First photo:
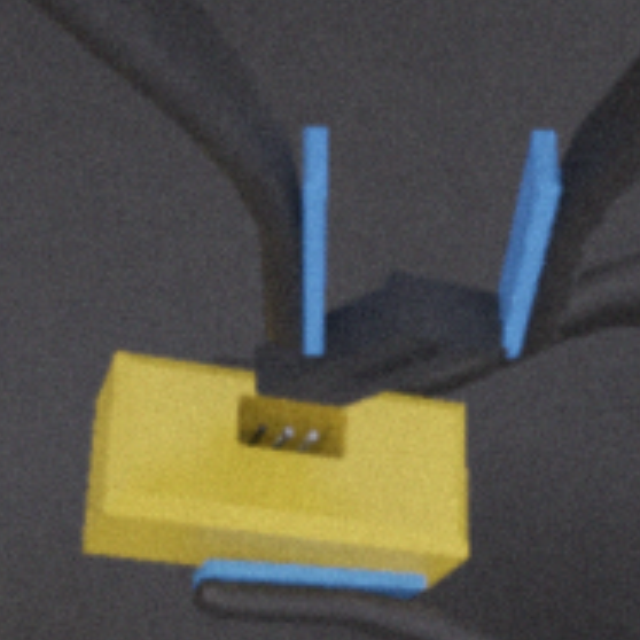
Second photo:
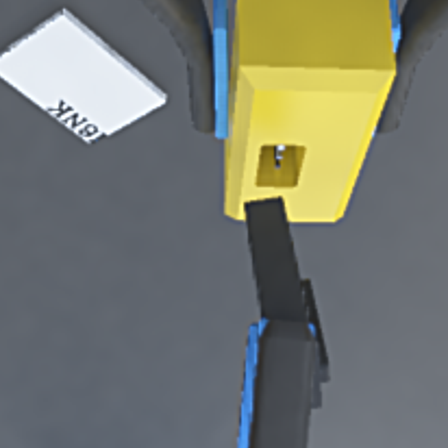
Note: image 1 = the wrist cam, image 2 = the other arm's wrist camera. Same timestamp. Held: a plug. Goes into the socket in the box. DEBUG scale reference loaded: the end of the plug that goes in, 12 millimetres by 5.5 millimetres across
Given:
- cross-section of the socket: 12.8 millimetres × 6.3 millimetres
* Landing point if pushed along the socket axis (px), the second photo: (265, 172)
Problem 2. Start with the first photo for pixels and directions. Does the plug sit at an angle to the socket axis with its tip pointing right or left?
Left
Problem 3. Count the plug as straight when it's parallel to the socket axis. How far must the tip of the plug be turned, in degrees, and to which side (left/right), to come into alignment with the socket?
19 degrees, right
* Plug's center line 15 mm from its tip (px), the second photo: (282, 313)
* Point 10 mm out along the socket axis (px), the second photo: (281, 232)
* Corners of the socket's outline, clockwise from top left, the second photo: (261, 144), (307, 145), (296, 188), (254, 187)
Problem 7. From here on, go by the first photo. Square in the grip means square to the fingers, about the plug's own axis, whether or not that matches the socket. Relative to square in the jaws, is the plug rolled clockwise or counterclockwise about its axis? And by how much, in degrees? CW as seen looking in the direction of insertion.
Counterclockwise, 4°
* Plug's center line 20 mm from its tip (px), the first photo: (420, 327)
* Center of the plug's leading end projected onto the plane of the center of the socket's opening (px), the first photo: (277, 409)
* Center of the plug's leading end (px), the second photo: (266, 227)
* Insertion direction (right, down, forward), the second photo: [0.00, -0.88, 0.48]
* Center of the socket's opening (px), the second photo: (279, 167)
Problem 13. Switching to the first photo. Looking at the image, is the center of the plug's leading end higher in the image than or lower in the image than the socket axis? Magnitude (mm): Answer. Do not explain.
Higher, 1.9 mm
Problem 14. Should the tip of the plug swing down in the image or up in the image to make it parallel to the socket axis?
Down
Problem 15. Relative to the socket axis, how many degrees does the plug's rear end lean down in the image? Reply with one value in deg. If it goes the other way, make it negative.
6
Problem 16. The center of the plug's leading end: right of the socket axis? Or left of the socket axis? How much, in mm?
Left, 1.8 mm
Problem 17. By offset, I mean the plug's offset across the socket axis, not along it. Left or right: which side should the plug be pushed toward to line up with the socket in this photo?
right
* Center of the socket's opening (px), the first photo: (292, 426)
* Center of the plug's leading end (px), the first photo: (299, 378)
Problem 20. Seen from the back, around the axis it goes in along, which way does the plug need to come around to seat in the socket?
Clockwise
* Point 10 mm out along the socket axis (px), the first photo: (319, 391)
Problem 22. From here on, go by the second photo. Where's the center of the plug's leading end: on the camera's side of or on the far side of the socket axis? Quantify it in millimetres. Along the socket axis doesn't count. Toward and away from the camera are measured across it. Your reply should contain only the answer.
Far side, 1.6 mm
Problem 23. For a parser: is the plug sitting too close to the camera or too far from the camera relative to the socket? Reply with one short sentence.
It is too far from the camera.
